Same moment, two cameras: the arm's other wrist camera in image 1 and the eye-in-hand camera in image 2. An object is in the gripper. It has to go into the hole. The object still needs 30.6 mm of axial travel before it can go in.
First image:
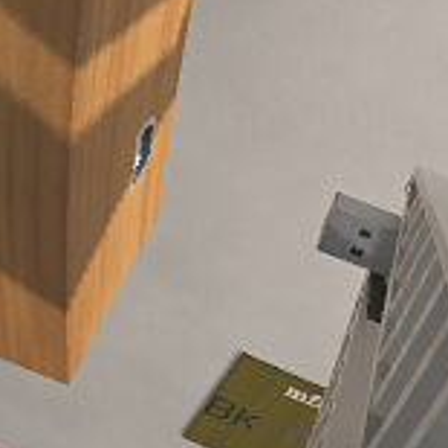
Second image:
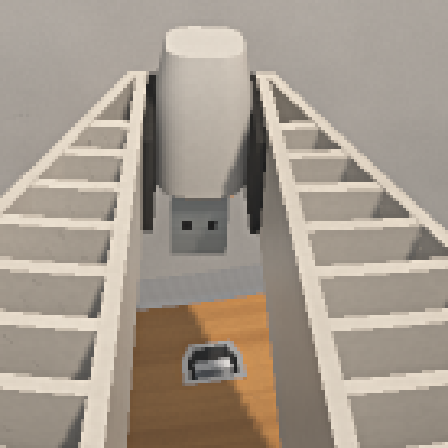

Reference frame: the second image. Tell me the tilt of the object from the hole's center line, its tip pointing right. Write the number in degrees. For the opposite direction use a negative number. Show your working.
Tip at [197, 240]
30 mm back along its center line: [204, 63]
If it were straight, that would be at [176, 60]
The difference has a component of 26.8 px right
At about 7.6 px/mm, that's 26.8 / 7.6 = 3.5 mm
Its rear end leans asin(3.5 / 30) = 7° that way, so its tip points left
So: -7
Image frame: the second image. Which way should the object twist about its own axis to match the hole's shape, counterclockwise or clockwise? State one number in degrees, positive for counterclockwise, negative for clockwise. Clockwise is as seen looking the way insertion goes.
5
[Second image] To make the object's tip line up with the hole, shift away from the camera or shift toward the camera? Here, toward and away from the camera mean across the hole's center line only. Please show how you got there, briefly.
The second image: tip at [197, 240], hole at [212, 361]
The first image: tip at [327, 216], hole at [143, 150]
Let g be the gap along the axis, d the offset away from the second image's camera, and s the offset to the right in the second image
s ≈ 0.0 mm
In the second image it looks 18.6 mm out along the axis: 0.69 g + 0.72 d = 18.6
In the first image it looks 29.1 mm out along the axis: 0.97 g + 0.2 d + 0.12 s = 29.1
Solving: g = 30.7 mm, d = -3.6 mm
So: Away
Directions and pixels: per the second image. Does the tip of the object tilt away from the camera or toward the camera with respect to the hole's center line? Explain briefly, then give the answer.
If it were straight, the object would be seen about 53° from end-on
It's seen about 50° from end-on
Its rear end leans 53 - 50 = 3° toward the camera, so its tip points away from the camera
So: Away
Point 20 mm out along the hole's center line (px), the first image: [263, 186]
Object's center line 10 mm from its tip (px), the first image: [388, 240]
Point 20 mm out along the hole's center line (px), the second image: [202, 278]
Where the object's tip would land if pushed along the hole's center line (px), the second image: [214, 376]
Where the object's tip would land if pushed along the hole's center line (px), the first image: [135, 161]
